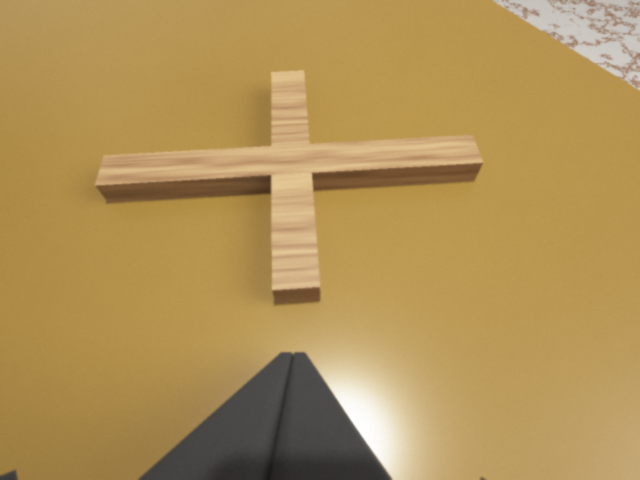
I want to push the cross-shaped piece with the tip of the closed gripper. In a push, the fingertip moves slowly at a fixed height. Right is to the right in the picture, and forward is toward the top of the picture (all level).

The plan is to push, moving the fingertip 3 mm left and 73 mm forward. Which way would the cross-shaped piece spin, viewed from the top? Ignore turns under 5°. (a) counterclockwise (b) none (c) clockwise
b

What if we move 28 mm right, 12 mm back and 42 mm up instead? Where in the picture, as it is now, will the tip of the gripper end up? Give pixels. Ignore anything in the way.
(417, 380)

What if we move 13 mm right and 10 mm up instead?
(336, 362)

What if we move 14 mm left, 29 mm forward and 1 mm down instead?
(258, 288)
